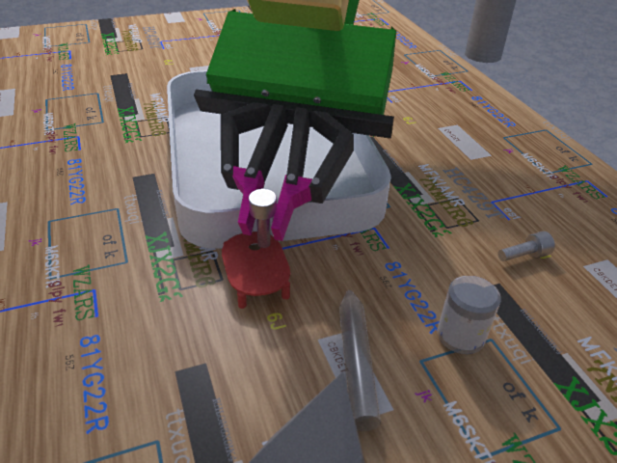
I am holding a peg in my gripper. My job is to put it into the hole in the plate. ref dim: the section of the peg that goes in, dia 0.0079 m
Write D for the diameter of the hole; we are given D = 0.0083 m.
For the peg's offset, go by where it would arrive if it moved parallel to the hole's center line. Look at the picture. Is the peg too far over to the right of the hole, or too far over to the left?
right
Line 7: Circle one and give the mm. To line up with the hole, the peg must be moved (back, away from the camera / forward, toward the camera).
Back, away from the camera, 2 mm
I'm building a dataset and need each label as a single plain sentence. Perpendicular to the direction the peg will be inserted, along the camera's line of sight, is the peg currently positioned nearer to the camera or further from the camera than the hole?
It is positioned nearer to the camera.
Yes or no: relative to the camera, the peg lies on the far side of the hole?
No
